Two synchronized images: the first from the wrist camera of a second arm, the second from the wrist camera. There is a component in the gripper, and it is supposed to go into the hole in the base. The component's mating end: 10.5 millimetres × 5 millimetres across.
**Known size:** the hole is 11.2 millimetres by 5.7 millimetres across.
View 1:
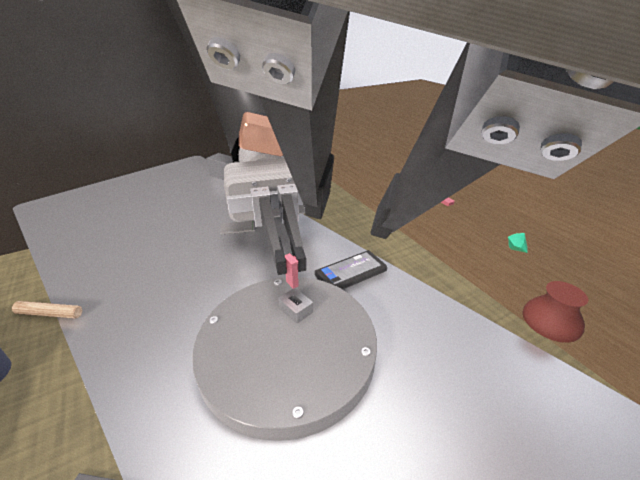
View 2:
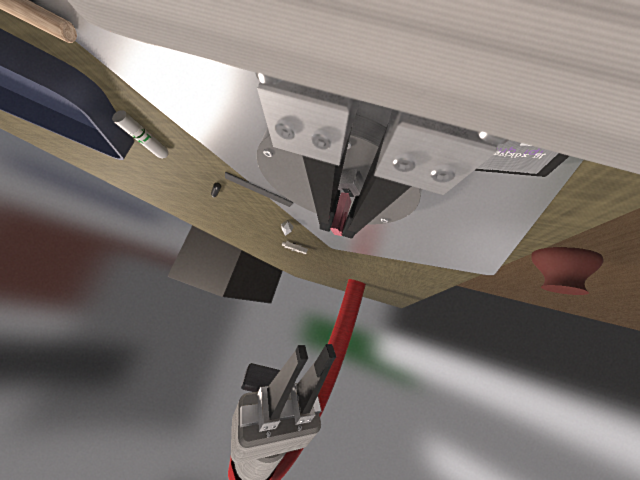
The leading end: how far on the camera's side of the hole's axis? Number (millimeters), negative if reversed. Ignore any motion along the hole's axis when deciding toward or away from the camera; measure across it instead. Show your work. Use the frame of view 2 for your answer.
View 2: leading end at (346, 196), hole at (348, 192)
View 1: leading end at (292, 284), hole at (295, 300)
Let g be the gap along the axis, d the offset away from view 2's camera, and s the offset to the right in view 2
s ≈ -0.3 mm
In view 2 it looks 2.8 mm out along the axis: 0.88 g + 0.47 d = 2.8
In view 1 it looks 12.4 mm out along the axis: 0.71 g - 0.7 d + 0.1 s = 12.4
Solving: g = 8.2 mm, d = -9.4 mm
=> 9.4
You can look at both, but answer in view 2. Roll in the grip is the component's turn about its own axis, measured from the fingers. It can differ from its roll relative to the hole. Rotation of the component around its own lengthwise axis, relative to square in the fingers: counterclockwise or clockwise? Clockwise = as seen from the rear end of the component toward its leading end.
Counterclockwise
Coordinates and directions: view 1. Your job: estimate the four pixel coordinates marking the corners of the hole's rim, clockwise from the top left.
(288, 298), (293, 294), (303, 301), (297, 305)
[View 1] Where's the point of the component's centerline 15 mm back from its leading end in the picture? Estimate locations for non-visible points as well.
(291, 269)
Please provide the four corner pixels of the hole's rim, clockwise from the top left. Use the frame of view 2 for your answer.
(341, 188), (349, 188), (354, 196), (347, 196)
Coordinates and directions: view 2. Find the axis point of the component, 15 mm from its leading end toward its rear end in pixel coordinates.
(340, 217)
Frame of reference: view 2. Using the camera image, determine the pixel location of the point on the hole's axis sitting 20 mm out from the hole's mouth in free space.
(340, 218)
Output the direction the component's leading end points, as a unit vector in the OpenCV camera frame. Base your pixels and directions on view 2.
[0.29, -0.92, 0.25]
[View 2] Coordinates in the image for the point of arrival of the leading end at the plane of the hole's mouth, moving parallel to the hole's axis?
(349, 185)
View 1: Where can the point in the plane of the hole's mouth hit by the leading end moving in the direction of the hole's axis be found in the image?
(292, 291)
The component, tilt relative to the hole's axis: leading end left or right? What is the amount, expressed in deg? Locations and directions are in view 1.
0°
